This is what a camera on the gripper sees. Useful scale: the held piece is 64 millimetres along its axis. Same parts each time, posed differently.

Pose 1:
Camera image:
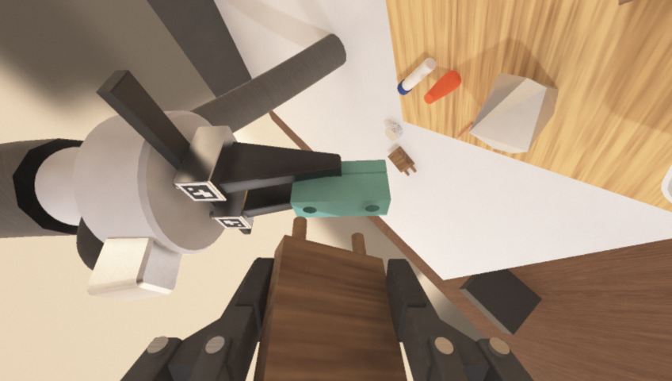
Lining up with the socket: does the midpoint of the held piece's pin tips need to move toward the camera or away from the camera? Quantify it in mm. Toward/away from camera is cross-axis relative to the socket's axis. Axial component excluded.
4 mm toward
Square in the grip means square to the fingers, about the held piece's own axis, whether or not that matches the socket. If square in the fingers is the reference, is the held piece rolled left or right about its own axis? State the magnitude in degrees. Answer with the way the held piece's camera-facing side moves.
26.0° right
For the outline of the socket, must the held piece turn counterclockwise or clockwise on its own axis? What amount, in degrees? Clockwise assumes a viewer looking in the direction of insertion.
30.8° counterclockwise
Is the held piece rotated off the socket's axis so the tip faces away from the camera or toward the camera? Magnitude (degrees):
13.6° away
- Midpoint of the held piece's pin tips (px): [330, 228]
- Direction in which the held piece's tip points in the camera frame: [-0.04, -0.69, 0.72]

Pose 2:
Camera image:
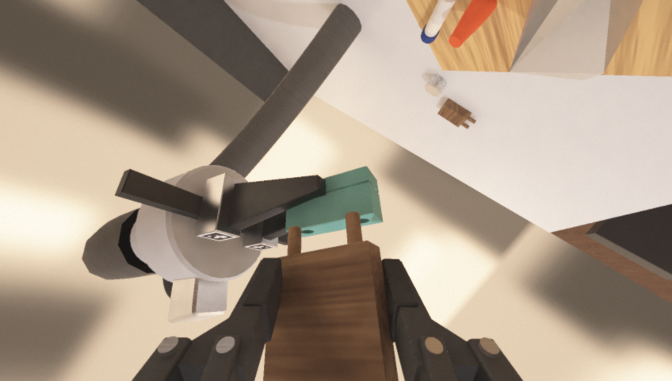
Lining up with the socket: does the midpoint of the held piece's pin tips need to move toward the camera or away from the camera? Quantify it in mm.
11 mm away
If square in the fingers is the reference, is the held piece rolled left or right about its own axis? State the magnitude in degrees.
29.6° left
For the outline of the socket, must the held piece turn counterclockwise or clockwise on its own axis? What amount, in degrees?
2.4° clockwise
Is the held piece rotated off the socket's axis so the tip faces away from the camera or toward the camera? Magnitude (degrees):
1.1° away
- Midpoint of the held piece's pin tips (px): [321, 221]
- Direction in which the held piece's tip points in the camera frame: [-0.06, -0.89, 0.45]

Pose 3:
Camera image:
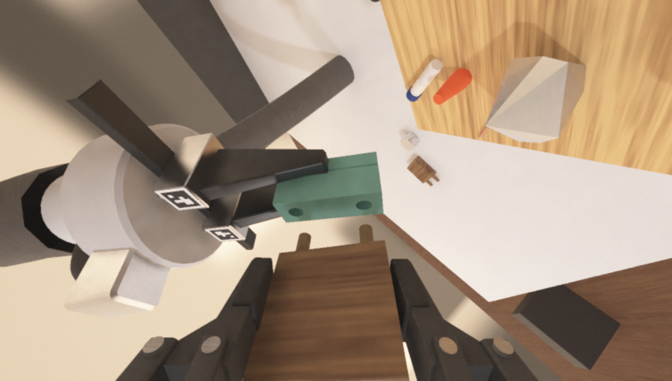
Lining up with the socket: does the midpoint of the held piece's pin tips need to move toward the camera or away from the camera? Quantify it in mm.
18 mm toward
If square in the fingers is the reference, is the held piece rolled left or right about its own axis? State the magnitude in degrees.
13.8° left
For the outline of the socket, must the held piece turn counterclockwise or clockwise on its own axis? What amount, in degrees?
1.6° clockwise
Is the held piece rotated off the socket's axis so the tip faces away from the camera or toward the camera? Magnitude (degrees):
15.9° away
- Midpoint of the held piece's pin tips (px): [334, 232]
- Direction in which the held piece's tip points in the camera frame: [0.04, -0.59, 0.81]

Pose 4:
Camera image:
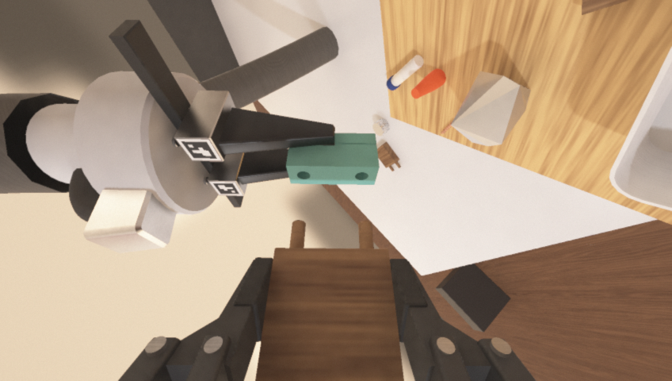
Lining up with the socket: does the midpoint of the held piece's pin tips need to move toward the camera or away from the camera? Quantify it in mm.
0 mm
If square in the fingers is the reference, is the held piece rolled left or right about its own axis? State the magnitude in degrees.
0.0°
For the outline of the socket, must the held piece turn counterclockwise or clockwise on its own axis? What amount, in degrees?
0.0°
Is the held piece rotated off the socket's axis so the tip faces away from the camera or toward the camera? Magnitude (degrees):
0.0°
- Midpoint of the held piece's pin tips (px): [332, 222]
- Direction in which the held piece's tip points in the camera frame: [0.00, -0.84, 0.54]

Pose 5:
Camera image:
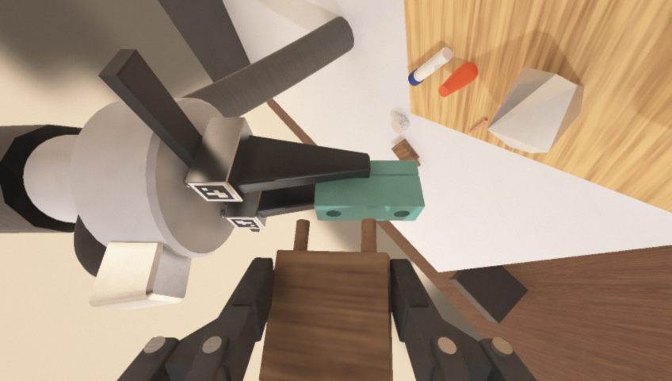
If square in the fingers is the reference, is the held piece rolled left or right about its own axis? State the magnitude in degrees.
18.0° left
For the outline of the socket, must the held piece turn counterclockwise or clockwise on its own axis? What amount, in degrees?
15.1° clockwise
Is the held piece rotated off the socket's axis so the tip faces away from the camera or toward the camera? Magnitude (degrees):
9.0° toward
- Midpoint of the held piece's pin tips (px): [334, 220]
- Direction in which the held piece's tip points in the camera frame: [0.06, -0.94, 0.35]

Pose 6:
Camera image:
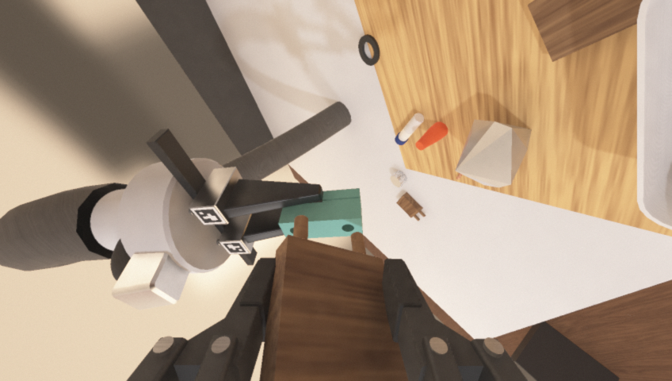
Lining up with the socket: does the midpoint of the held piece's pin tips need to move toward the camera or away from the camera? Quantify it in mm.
20 mm away
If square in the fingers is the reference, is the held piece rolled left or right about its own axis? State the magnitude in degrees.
29.8° right
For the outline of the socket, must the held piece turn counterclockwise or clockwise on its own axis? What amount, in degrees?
39.5° counterclockwise
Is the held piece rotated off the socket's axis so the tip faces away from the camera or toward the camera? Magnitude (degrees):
1.6° toward
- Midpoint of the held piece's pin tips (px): [330, 227]
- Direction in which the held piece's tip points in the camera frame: [-0.06, -0.72, 0.69]
